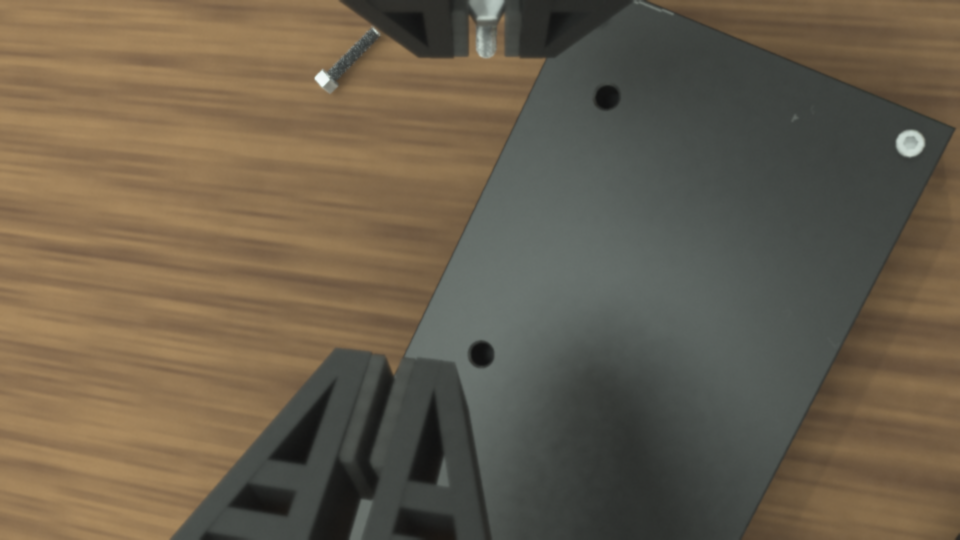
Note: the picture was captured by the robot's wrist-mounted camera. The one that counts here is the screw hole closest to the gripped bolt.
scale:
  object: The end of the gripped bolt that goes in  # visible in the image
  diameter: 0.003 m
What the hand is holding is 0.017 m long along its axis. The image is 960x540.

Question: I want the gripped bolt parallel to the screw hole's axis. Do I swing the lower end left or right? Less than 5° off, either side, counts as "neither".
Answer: Right
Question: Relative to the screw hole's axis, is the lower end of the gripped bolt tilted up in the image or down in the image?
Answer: Down
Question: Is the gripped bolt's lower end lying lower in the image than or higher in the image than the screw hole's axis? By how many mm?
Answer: Lower, 0.8 mm
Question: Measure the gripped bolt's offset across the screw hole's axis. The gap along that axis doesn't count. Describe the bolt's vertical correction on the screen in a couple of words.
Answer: Move it up
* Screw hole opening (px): (606, 96)
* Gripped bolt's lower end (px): (486, 48)
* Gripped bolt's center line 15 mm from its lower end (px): (486, 7)
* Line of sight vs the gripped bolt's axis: 21.3°
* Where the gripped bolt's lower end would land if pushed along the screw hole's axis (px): (548, 104)
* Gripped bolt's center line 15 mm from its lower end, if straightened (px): (455, 21)
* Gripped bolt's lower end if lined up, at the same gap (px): (558, 38)
